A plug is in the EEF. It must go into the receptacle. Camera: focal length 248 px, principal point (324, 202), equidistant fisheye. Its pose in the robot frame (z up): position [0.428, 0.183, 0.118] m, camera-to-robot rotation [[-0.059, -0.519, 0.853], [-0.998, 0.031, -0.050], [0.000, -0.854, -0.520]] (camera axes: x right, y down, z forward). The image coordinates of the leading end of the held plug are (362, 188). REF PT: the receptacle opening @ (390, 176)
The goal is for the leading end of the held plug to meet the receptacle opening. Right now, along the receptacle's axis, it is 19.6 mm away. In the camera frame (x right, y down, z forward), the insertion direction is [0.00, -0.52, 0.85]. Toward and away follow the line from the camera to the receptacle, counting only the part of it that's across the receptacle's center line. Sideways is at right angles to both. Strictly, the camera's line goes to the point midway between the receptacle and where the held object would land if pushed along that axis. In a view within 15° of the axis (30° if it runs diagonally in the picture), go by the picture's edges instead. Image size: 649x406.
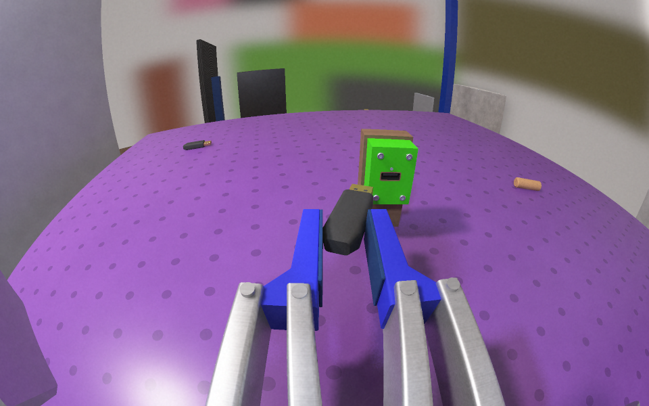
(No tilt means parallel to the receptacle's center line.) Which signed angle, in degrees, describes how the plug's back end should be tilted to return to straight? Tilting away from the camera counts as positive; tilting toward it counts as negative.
+9°
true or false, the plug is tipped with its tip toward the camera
false
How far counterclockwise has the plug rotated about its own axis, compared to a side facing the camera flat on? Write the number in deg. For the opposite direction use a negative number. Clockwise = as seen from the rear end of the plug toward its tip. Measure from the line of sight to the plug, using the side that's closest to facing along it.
16
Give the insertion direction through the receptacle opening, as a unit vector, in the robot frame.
[1.00, -0.06, 0.00]
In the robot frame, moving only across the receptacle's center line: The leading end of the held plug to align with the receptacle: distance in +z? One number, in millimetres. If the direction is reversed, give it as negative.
-1.6
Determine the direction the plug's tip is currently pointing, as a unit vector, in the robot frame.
[0.93, -0.37, -0.01]
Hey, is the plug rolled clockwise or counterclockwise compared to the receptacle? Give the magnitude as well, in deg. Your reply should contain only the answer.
0 deg
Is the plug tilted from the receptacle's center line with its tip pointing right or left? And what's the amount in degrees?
Right, 16 deg
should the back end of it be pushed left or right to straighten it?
right
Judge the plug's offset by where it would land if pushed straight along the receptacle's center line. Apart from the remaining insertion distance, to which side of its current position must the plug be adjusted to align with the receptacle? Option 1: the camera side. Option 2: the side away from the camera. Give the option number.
2
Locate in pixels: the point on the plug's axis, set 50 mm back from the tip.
(337, 246)
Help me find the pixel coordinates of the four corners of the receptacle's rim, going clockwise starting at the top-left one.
(381, 172), (400, 173), (399, 180), (380, 179)
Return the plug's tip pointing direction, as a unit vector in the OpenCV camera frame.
[0.32, -0.49, 0.81]
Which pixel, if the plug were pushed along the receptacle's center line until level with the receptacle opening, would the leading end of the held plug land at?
(358, 173)
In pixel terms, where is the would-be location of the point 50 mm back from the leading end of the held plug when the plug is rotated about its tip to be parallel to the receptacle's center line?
(378, 251)
